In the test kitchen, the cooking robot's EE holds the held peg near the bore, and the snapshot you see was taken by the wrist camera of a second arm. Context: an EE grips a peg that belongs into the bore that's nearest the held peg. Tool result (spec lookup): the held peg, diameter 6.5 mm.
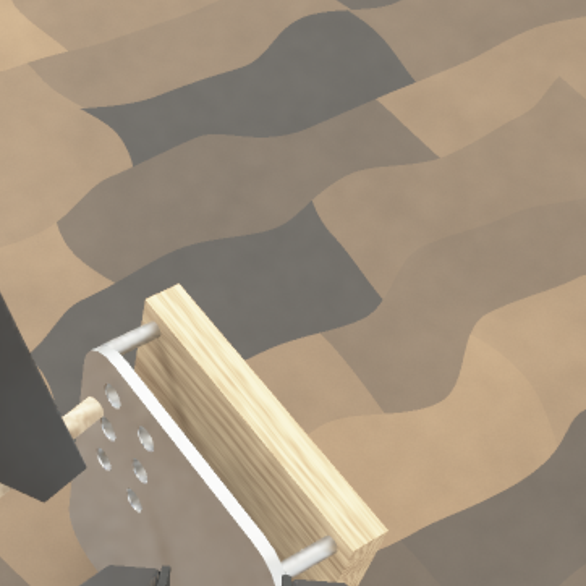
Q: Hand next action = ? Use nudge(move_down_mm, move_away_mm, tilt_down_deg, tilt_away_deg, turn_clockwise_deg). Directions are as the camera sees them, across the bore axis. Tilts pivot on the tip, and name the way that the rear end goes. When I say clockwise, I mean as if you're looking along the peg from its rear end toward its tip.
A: nudge(-0.6, 0.7, -11, 4, 0)
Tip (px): [95, 406]
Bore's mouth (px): [112, 396]
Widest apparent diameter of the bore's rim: 26 px
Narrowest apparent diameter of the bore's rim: 10 px
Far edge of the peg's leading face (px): [91, 409]
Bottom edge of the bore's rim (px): [118, 407]
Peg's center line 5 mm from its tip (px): [82, 417]
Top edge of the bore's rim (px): [106, 384]
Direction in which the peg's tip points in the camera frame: [0.71, -0.58, 0.40]
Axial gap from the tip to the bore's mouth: 6.1 mm
